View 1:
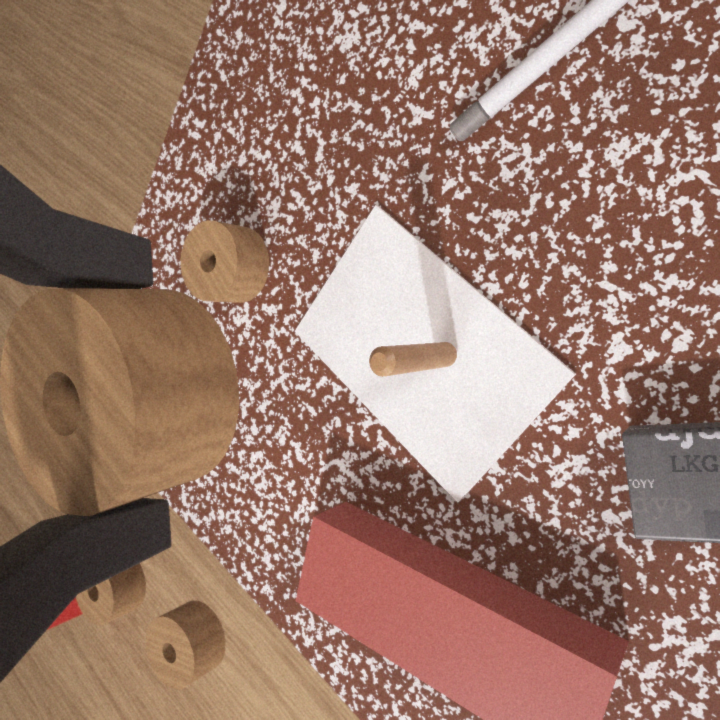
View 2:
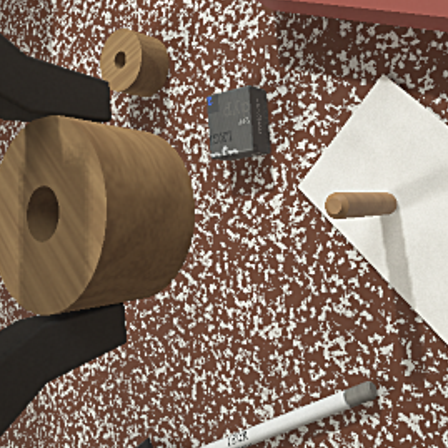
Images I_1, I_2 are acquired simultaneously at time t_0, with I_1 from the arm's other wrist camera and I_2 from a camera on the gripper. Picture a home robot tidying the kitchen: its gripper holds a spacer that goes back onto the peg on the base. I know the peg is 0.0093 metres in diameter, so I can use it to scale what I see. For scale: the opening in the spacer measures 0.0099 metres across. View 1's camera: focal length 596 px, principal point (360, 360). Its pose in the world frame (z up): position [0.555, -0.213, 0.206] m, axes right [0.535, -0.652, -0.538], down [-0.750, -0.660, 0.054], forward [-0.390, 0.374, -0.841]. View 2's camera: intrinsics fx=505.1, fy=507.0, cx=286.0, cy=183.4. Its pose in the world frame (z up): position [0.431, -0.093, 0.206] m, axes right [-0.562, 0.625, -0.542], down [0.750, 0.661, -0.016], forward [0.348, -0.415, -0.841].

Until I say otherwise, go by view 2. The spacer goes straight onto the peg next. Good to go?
Not yet. Swing the spacer's rear end 2 deg toward the bottom of the picture, pivoting on its leading end. Move the spacer 5 mm toward the viewer. Then push it straight on.
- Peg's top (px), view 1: (378, 361)
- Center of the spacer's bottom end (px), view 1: (169, 386)
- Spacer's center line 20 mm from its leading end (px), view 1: (63, 403)
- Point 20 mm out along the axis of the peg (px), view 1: (341, 365)
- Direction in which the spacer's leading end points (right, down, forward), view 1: [0.53, -0.10, 0.84]
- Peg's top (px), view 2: (334, 205)
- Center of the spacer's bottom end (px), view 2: (134, 214)
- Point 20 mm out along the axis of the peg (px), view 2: (304, 207)
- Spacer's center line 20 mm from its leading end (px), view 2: (44, 213)
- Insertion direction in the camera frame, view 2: [0.54, 0.02, 0.84]
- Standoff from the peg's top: 82 mm
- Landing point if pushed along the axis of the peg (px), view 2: (322, 206)
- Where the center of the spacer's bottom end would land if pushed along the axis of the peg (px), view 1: (392, 361)
